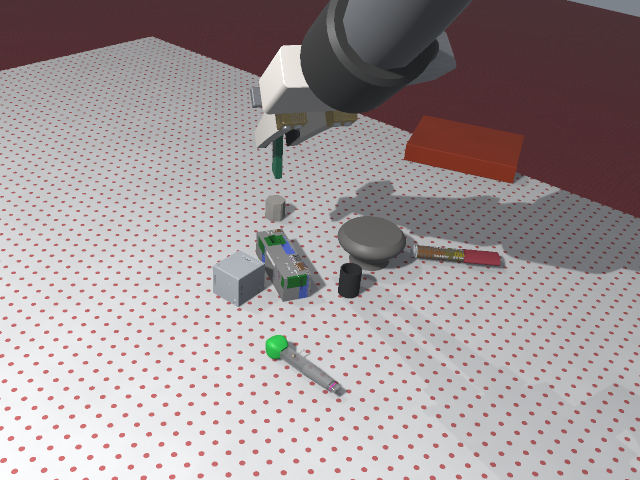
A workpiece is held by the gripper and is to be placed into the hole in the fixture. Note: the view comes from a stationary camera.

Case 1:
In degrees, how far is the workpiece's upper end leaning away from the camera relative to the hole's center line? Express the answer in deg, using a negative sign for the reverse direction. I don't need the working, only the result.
-8.2

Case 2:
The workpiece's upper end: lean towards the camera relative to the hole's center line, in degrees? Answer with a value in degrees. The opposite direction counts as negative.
8.2

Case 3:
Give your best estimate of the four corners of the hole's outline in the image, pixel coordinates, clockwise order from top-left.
[268, 235], [274, 234], [279, 242], [272, 243]

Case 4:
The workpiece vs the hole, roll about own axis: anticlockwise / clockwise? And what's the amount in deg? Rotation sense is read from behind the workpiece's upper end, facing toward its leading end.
Unclear from this view: somewhere between 18.0° clockwise and 13.0° anticlockwise. A closer look or another angle would help.

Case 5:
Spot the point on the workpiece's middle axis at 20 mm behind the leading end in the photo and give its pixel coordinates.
[277, 155]

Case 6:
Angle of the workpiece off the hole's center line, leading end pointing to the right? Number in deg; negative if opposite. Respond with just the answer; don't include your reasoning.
1.3

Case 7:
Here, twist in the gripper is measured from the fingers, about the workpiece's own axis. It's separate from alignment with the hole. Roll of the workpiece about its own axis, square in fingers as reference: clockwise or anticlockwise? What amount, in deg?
Can't tell exactly from this view: probably between 20.0° clockwise and 11.0° anticlockwise. A closer look or another angle would help.

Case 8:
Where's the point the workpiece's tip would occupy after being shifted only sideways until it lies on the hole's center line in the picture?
[276, 173]

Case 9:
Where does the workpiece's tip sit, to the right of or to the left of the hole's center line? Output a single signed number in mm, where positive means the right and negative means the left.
0

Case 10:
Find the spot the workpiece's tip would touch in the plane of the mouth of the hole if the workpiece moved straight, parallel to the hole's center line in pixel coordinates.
[273, 240]

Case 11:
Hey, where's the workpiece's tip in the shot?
[277, 174]

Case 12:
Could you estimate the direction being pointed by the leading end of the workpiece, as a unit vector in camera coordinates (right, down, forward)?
[-0.06, 0.75, 0.66]

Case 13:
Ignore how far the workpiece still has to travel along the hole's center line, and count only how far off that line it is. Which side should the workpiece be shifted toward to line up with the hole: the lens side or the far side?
the far side

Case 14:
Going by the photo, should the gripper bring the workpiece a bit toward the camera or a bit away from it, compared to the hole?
A bit away from the camera, 3 mm.

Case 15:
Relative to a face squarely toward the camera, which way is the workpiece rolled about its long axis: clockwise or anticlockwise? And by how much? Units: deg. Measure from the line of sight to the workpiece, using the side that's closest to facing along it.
Can't tell exactly from this view: probably between 10.0° clockwise and 21.0° anticlockwise. I'd look again from closer, or from another side.

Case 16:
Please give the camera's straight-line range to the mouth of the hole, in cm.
63.7 cm

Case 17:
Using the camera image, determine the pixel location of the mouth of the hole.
[273, 238]
